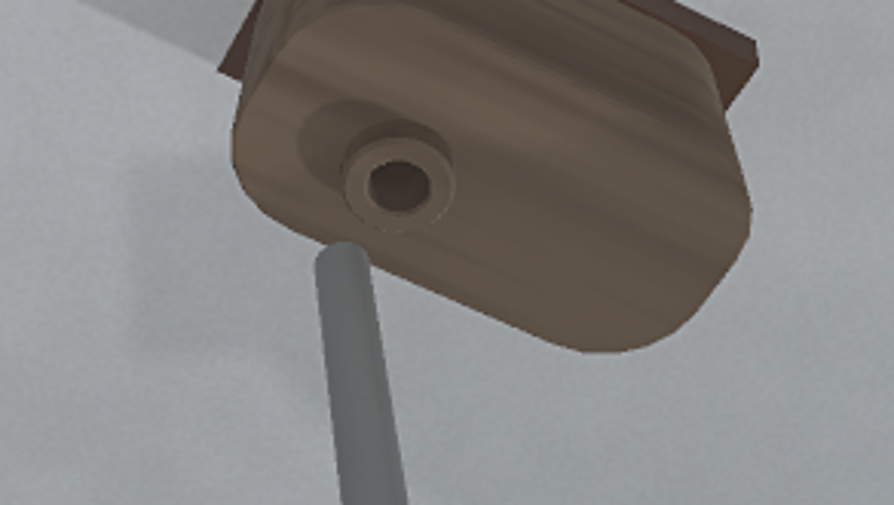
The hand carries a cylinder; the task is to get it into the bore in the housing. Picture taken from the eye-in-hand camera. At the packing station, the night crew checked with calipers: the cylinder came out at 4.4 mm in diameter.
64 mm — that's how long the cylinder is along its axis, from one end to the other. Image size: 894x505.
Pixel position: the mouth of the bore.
[398, 188]
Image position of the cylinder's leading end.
[340, 261]
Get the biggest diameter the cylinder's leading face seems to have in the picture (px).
55 px
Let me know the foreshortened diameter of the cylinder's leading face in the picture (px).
42 px
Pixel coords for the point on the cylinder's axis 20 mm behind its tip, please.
[371, 481]
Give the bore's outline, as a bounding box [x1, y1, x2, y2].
[367, 163, 428, 213]
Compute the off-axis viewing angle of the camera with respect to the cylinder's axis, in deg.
44°
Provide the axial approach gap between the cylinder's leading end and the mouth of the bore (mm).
8.1 mm
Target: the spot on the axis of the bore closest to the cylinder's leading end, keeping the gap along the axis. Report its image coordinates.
[394, 257]
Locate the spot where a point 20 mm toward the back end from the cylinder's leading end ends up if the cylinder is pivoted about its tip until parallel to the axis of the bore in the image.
[319, 480]
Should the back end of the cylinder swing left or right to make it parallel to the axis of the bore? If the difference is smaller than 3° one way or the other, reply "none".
left
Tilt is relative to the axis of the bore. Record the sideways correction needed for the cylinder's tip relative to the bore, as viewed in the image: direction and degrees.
Right, 10°
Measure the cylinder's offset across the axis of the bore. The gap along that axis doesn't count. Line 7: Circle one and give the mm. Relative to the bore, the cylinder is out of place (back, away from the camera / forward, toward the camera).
Back, away from the camera, 0.7 mm
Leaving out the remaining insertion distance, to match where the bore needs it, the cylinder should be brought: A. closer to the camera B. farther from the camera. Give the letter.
A
